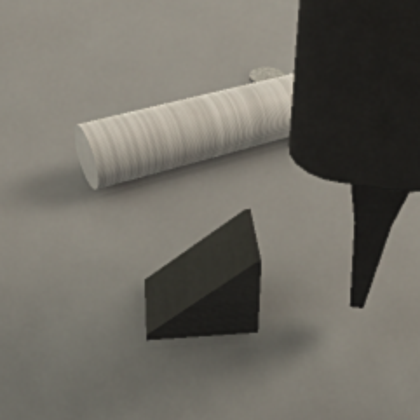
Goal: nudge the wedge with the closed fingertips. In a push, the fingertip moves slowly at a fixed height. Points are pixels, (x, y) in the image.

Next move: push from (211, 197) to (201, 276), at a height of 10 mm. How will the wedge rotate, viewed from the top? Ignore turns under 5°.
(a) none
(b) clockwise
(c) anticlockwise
c
